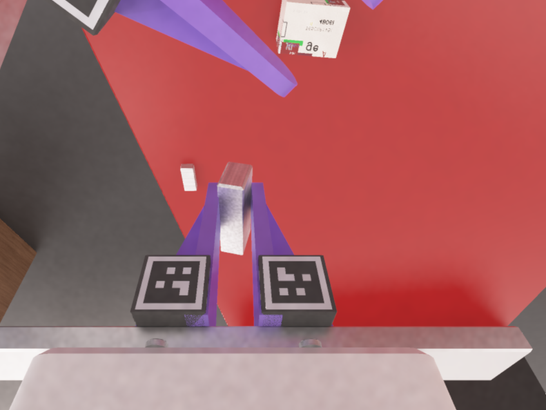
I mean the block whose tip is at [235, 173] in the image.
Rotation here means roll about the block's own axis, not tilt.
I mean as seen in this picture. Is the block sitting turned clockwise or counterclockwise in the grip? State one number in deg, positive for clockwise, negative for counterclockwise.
14
